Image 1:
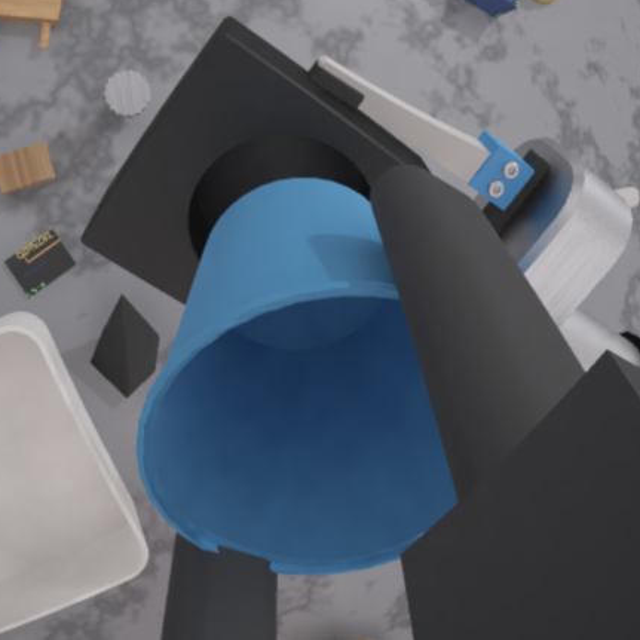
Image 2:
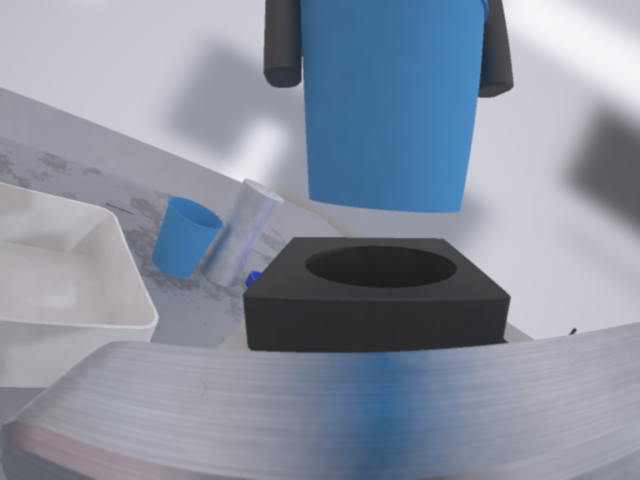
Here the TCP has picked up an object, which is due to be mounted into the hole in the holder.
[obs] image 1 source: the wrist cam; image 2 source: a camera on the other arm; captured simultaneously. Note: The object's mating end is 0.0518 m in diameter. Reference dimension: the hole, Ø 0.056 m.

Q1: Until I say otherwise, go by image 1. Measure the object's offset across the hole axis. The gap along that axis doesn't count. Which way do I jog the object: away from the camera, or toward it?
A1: toward

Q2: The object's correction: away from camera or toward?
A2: Toward the camera.

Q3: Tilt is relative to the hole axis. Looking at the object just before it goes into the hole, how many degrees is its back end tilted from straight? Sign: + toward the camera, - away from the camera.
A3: +2.8°

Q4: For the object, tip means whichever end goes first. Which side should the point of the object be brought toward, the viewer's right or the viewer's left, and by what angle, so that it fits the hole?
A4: The viewer's right, 2.0°

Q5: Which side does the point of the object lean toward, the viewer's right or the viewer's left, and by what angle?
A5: The viewer's left, 2.0°

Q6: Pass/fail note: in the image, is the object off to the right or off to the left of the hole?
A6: Off to the right
